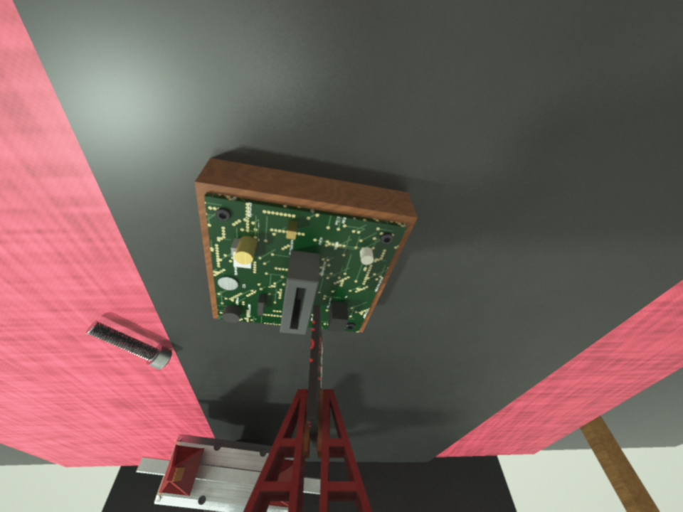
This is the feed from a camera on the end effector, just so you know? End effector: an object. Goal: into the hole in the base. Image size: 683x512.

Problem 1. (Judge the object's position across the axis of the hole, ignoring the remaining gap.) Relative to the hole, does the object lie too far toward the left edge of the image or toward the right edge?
It lies too far toward the right edge.
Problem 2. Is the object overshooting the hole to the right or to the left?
right
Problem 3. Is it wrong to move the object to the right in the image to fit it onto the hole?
Yes
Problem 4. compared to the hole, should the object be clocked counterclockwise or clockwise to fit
clockwise
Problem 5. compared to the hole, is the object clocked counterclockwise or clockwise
counterclockwise
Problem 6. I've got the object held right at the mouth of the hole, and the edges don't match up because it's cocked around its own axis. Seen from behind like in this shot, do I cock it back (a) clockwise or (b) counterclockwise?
a
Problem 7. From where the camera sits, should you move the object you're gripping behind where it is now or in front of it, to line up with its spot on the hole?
Behind
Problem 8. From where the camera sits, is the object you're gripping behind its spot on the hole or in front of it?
In front
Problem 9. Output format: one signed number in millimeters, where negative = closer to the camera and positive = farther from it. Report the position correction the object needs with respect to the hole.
3.4
